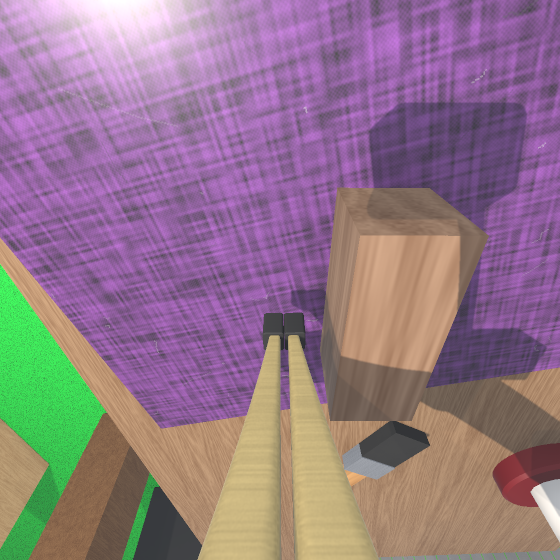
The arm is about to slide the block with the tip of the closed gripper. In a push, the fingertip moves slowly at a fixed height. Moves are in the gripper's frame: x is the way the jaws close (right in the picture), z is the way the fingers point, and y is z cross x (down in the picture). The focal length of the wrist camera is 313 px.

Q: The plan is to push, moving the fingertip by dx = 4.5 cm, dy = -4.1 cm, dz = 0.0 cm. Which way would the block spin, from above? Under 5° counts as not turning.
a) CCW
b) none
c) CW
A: c

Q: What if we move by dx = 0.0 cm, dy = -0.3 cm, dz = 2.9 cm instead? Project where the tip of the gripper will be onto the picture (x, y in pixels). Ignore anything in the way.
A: (283, 284)

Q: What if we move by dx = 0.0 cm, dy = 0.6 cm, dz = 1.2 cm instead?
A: (283, 315)

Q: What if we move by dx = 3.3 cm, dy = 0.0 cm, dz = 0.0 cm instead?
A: (346, 320)

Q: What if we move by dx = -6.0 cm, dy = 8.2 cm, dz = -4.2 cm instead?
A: (179, 485)

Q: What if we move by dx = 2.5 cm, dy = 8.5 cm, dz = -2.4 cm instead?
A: (327, 453)
